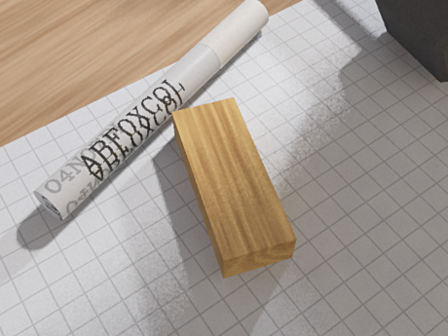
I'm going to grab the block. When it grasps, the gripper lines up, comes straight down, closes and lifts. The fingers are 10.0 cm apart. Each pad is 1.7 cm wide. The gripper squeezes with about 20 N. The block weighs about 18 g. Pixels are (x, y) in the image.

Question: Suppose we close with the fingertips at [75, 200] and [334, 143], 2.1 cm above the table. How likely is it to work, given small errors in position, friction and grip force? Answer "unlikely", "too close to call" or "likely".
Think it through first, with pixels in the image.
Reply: Way in: clear.
Between the pads: nothing. They close 0.5 cm short of it.
Answer: unlikely
